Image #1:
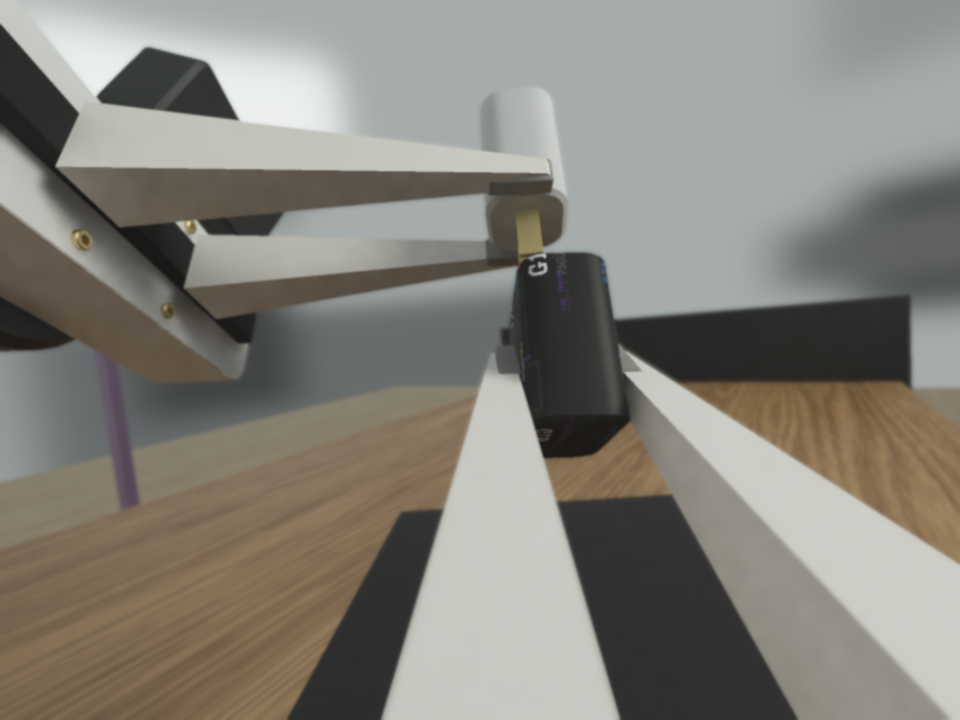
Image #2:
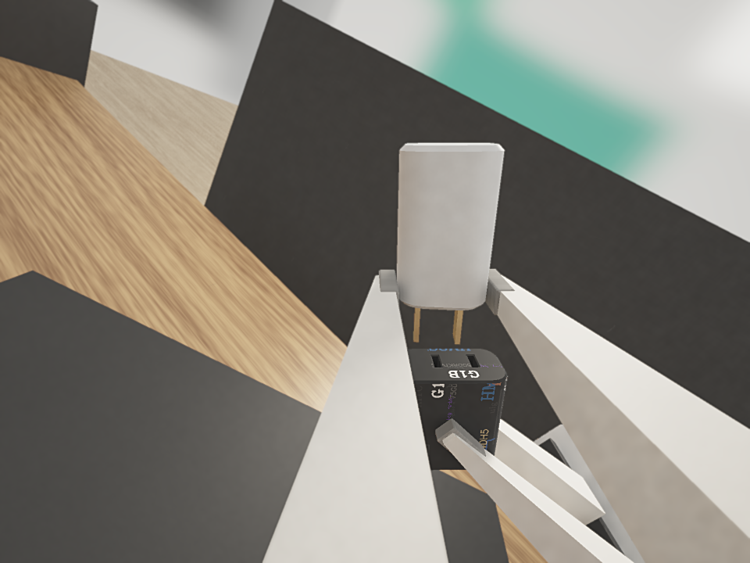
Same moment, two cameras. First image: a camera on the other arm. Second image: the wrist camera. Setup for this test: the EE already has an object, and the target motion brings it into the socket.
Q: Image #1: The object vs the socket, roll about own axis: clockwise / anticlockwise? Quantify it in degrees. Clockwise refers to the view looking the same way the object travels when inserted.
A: clockwise, 7°

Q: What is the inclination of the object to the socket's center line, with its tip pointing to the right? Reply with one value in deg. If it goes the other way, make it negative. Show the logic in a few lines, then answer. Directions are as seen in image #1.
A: Tip at x=531, y=269
50 mm back along its center line: x=517, y=140
If it were straight, that would be at x=521, y=140
The difference has a component of 3.3 px to the left
At about 3.14 px/mm, that's 3.3 / 3.14 = 1.1 mm
Its tail end leans asin(1.1 / 50) = 1° that way, so its tip points to the right
=> 1

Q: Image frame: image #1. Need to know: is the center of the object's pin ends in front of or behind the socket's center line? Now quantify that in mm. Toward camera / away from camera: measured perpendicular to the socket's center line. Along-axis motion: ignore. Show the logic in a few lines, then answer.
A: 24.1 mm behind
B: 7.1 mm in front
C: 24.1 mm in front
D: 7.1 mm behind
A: Image #1: tip at x=531, y=269, socket at x=560, y=289
Image #2: tip at x=435, y=338, socket at x=454, y=360
Let g be the gap along the axis, d the offset away from image #1's camera, and s the offset to the right in image #1
s ≈ -6.9 mm
In image #1 it looks 6.5 mm out along the axis: 0.85 g - 0.53 d - 0.02 s = 6.5
In image #2 it looks -6.5 mm across the axis (right is positive): -1.0 d - 0.08 s = -6.5
Solving: g = 11.9 mm, d = 7.1 mm
=> D

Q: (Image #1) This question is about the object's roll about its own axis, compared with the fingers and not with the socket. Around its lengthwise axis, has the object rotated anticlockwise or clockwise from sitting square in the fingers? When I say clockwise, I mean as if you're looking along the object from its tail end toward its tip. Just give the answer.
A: clockwise
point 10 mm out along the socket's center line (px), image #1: x=556, y=256
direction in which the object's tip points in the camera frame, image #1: [0.04, 0.91, -0.41]
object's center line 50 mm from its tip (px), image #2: x=447, y=177
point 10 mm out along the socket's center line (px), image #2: x=457, y=335
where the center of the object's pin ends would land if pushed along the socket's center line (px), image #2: x=433, y=370
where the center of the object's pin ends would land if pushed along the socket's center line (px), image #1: x=534, y=306

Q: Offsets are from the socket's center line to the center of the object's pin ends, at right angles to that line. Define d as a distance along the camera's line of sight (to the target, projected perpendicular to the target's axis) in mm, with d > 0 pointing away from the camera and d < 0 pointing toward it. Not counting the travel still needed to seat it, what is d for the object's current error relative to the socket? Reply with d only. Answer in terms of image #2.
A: -7.2
